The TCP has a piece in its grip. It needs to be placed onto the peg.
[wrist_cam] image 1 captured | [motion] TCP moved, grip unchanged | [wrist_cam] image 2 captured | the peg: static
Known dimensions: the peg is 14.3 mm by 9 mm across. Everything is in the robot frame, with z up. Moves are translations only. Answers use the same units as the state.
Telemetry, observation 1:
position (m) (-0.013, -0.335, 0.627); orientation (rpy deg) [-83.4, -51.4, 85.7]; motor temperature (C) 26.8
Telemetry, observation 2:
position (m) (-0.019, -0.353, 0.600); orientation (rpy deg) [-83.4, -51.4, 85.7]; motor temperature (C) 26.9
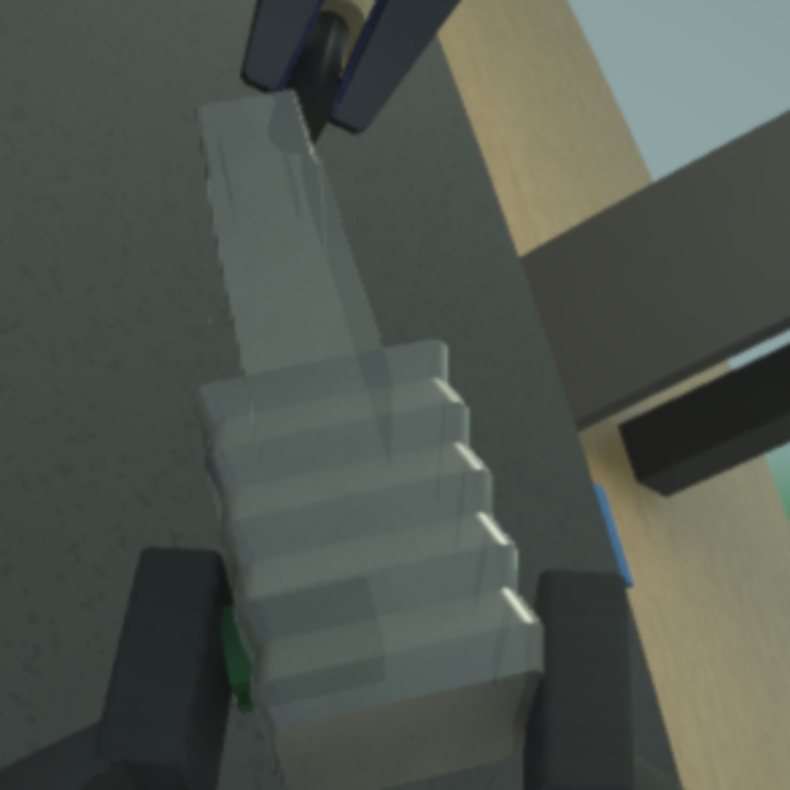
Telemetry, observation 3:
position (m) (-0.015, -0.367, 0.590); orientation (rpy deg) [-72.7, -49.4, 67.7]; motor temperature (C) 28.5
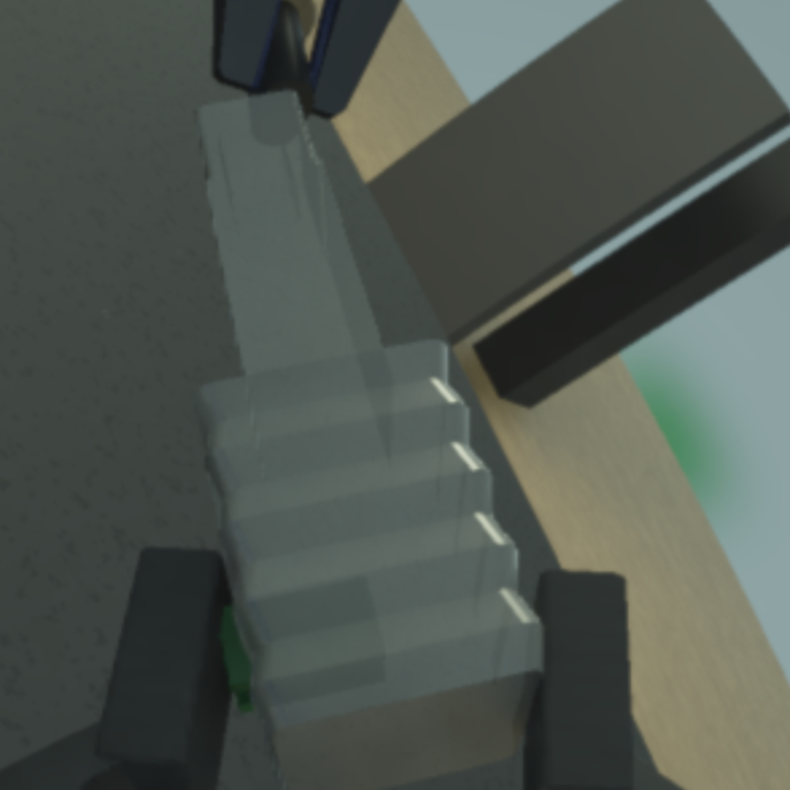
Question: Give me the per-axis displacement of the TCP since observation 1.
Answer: (-0.002, -0.032, -0.037)

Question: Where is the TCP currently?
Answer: (-0.015, -0.367, 0.590)
